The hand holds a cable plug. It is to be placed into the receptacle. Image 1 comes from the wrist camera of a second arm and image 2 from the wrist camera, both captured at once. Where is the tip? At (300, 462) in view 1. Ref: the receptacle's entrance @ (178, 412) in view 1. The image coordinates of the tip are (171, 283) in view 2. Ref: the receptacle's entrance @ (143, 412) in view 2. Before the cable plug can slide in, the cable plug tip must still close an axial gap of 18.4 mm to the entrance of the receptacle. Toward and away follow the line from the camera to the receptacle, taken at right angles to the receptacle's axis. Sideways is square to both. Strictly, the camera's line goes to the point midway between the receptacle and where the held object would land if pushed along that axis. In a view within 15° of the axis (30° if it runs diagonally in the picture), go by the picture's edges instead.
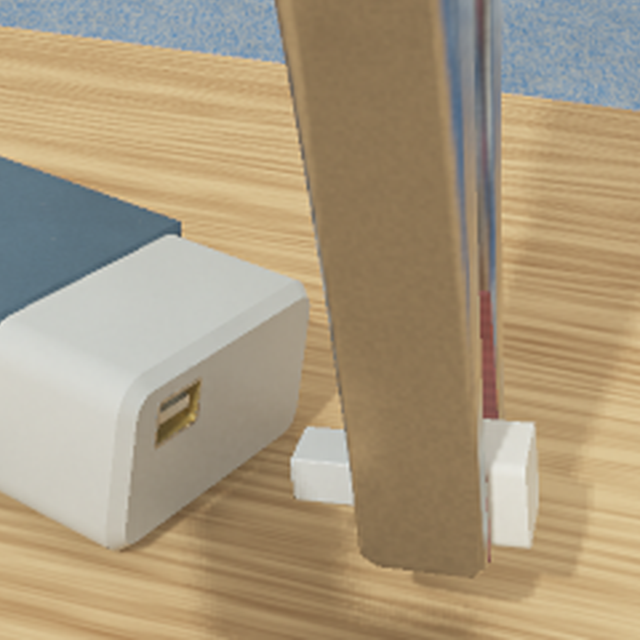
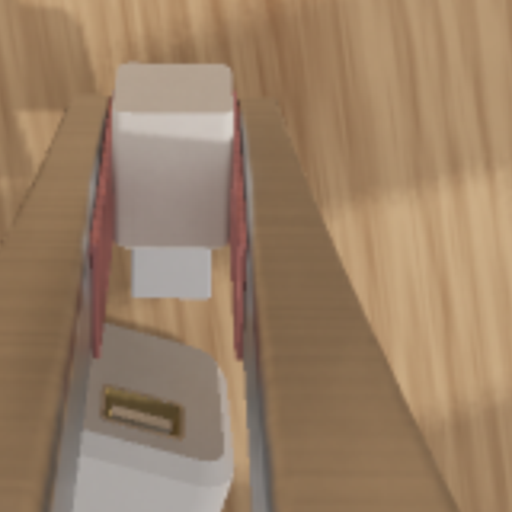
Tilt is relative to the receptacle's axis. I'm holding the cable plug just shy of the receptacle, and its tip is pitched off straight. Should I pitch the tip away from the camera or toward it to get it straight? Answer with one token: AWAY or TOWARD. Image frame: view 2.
TOWARD

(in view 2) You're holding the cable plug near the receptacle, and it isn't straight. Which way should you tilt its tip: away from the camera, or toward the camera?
toward

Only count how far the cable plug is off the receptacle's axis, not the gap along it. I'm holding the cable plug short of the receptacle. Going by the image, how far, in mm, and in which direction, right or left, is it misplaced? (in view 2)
1.8 mm, left

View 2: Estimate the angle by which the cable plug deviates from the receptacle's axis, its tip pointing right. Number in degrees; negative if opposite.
14
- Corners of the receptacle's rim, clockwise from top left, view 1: (160, 405), (200, 379), (195, 418), (155, 445)
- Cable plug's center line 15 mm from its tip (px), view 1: (414, 473)
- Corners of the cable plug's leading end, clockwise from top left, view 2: (133, 266), (210, 267), (210, 300), (131, 299)
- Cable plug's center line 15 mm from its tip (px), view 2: (172, 187)
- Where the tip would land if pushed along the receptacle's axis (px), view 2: (131, 406)
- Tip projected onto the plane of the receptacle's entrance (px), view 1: (184, 410)

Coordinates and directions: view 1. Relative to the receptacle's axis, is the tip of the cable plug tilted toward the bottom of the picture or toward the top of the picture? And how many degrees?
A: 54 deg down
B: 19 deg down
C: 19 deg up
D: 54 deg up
B
